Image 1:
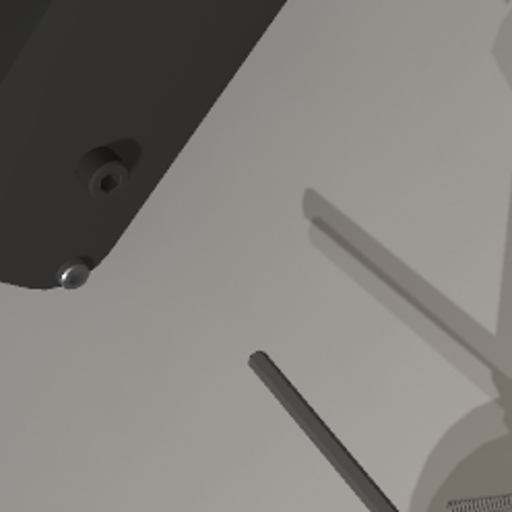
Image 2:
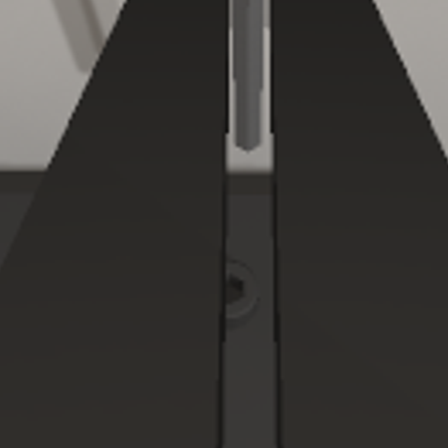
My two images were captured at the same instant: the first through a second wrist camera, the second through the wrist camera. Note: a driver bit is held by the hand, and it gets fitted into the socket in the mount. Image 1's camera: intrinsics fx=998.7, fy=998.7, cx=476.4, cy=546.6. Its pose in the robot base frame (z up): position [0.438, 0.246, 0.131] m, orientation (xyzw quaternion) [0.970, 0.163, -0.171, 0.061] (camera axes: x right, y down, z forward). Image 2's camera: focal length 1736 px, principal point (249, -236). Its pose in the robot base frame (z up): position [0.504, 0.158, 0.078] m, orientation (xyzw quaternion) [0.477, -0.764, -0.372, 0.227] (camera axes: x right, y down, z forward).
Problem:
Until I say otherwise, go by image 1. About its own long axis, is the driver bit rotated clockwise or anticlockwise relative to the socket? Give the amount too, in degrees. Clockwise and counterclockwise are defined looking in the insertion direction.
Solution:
Unclear from this view: probably between 17° clockwise and 14° anticlockwise. A closer look or another angle would help.
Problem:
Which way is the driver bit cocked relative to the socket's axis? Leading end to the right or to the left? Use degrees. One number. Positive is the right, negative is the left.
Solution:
2
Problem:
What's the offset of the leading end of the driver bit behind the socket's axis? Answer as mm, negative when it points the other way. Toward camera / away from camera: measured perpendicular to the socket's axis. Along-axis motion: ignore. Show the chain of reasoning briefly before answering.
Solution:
Image 1: leading end at (255, 357), socket at (111, 182)
Image 2: leading end at (247, 138), socket at (228, 287)
Let g be the gap along the axis, d the offset away from image 1's camera, and s the offset to the right in image 1
s ≈ -1.9 mm
In image 1 it looks 32.4 mm out along the axis: 0.78 g + 0.63 d = 32.4
In image 2 it looks 15.8 mm out along the axis: 0.37 g + 0.87 d + 0.34 s = 15.8
Solving: g = 40.0 mm, d = 1.9 mm
So: 1.9
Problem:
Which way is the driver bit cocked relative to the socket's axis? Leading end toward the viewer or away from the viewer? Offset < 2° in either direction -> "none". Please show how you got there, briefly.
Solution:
Leading end at (255, 357)
30 mm back along its center line: (365, 488)
If it were straight, that would be at (376, 488)
The difference has a component of 5.8 px toward the viewer
At about 2.05 px/mm, that's 5.8 / 2.05 = 2.8 mm
Its back end leans asin(2.8 / 30) = 5° that way, so its leading end points away from the viewer
So: away
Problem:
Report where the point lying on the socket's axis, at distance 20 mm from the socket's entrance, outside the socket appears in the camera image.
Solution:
(183, 261)
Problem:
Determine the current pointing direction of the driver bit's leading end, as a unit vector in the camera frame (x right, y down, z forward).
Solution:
[-0.62, -0.72, 0.30]
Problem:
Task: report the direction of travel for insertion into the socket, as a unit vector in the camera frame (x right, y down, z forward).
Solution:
[-0.67, -0.72, 0.20]
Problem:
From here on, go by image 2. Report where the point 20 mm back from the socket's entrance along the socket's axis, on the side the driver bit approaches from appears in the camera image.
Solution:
(227, 223)
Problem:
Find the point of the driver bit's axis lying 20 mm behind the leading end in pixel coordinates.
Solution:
(248, 67)
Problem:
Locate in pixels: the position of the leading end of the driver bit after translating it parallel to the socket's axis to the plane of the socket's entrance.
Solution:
(247, 278)
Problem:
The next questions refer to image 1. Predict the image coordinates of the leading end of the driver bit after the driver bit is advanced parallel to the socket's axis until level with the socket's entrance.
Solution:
(108, 196)
